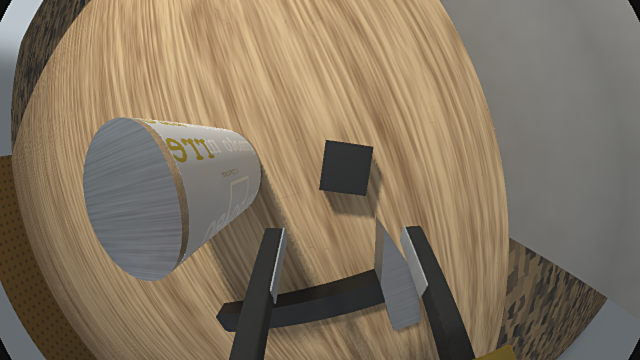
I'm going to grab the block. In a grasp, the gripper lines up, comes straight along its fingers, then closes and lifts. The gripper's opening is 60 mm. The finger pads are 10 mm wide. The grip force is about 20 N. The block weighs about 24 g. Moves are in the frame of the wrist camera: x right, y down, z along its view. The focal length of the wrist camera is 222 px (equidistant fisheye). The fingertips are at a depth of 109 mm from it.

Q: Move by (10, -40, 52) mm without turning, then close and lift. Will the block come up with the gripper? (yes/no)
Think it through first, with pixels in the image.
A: Open fingertips: (309, 163) and (390, 163)
Their height above the table: 12 mm
Way in: clear.
The fingers overlap it by 14 mm from their tips.
Width at the pads: 34 mm
Once gripped, the pads press on it about 5° from head-on.
Weight: about 24 g
Center of mass: (344, 166)
The pads can hold that.
Answer: yes

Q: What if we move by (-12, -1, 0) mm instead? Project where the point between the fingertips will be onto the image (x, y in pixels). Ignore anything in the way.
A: (321, 233)
